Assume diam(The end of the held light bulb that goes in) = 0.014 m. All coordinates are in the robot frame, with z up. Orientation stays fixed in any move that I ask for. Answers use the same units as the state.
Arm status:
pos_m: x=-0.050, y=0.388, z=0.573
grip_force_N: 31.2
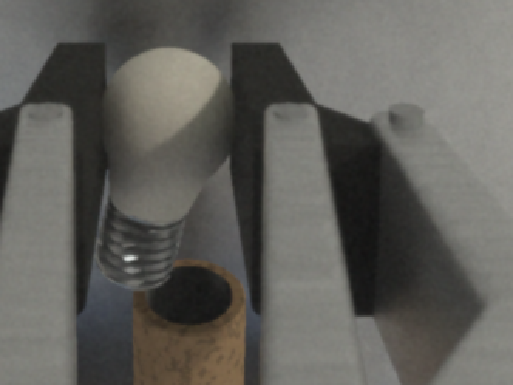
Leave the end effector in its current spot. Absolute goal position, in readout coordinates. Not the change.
x=-0.050, y=0.388, z=0.573
